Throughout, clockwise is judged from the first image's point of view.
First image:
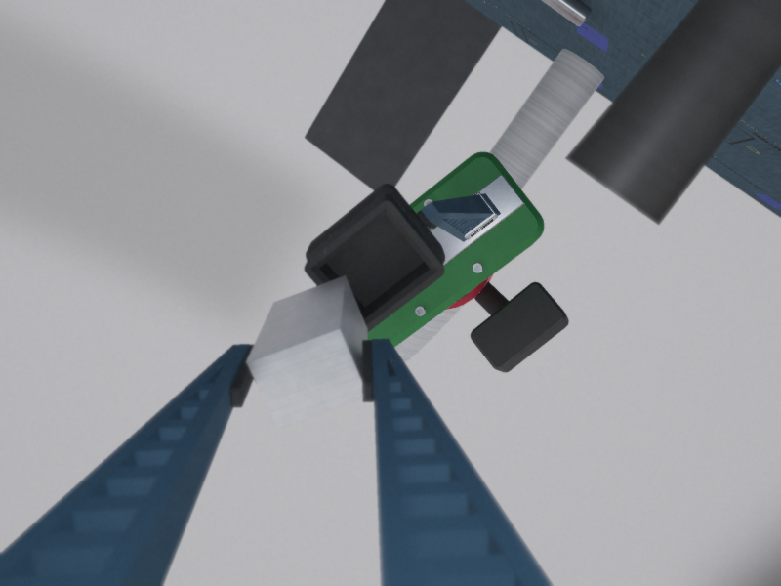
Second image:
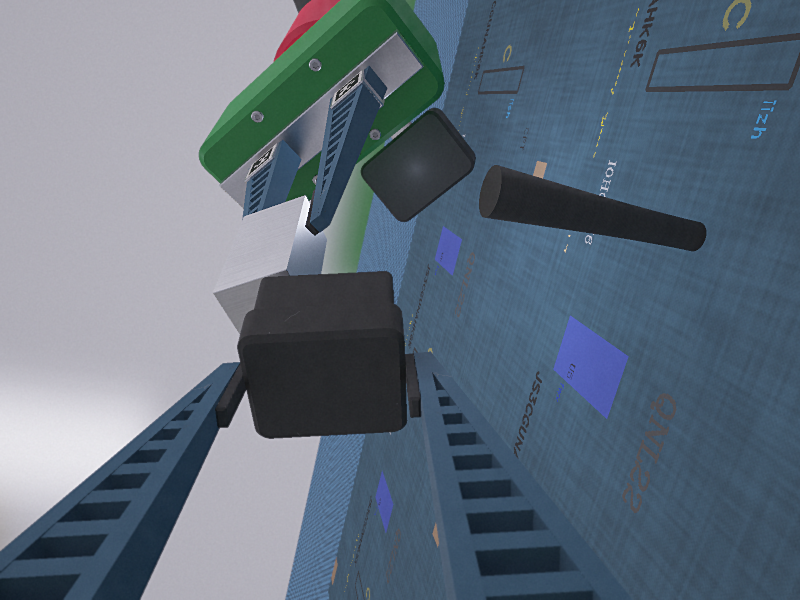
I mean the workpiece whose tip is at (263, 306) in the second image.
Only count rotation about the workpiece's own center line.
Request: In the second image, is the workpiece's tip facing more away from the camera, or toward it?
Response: Toward
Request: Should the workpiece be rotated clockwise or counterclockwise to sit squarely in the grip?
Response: Clockwise
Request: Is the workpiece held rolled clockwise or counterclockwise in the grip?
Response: Counterclockwise
